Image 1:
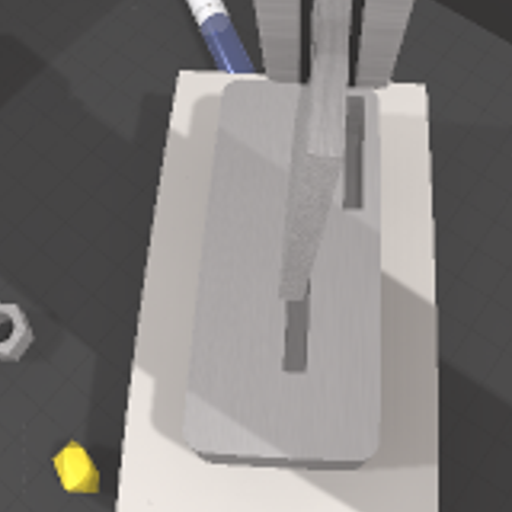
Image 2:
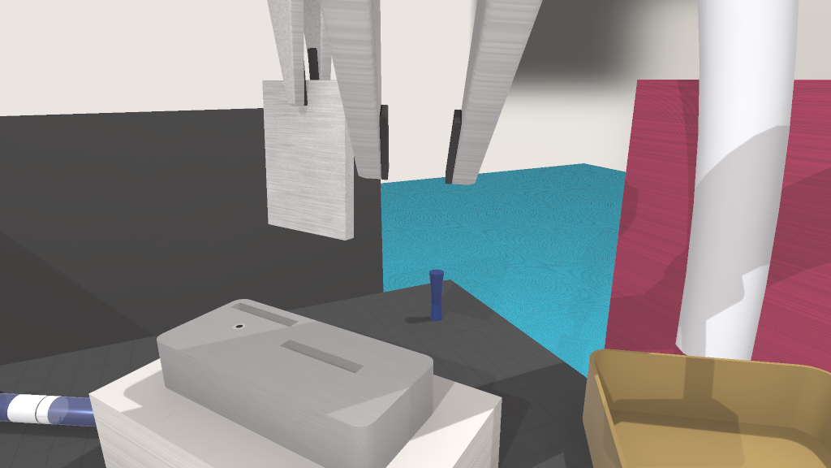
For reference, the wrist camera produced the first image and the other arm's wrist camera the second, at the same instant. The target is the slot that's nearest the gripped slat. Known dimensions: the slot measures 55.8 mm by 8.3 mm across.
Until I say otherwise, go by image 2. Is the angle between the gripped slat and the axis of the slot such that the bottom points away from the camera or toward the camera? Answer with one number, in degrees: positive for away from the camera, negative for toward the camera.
-3

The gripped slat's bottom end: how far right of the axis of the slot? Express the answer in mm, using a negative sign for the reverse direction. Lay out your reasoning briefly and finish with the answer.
Bottom at [309, 230], slot at [320, 355]
Gap along the axis ≈ 74.4 mm
Pushed straight in, it lands at [318, 357]
Its miss has a component of 2.2 px left
Scale that way ≈ 1.81 px/mm
Offset = 2.2 / 1.81 = 1.2 mm
So: -1.2

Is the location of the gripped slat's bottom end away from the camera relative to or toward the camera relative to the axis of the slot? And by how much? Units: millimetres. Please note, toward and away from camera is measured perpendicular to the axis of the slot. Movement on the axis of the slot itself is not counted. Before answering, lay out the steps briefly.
Image 2: bottom at [309, 230], slot at [320, 355]
Image 1: bottom at [297, 210], slot at [298, 300]
Let g be the gap along the axis, d the offset away from image 2's camera, and s the offset to the right in image 2
s ≈ -1.2 mm
In image 2 it looks 63.3 mm out along the axis: 0.86 g + 0.51 d = 63.3
In image 1 it looks -1.9 mm across the axis (right is positive): 0.71 d + 0.7 s = -1.9
Solving: g = 74.5 mm, d = -1.5 mm
So: Toward, 1.5 mm

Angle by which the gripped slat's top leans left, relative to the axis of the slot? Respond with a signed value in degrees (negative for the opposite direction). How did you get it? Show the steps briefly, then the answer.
Bottom at [309, 230]
50 mm back along its center line: [307, 132]
If it were straight, that would be at [302, 133]
The difference has a component of 5.1 px right
At about 2.08 px/mm, that's 5.1 / 2.08 = 2.5 mm
Its top leans asin(2.5 / 50) = 3° that way, so its bottom points left
So: -3
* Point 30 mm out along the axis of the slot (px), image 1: [300, 270]
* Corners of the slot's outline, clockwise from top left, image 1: [291, 232], [312, 233], [306, 373], [283, 371]
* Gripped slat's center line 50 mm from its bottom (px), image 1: [318, 108]
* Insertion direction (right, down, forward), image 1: [-0.05, 0.52, 0.85]
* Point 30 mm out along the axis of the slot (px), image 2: [316, 307]
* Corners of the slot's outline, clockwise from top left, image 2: [279, 345], [289, 339], [364, 365], [355, 373]
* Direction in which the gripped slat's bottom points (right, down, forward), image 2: [-0.03, 0.97, 0.24]
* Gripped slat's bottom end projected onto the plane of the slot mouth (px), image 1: [293, 300]
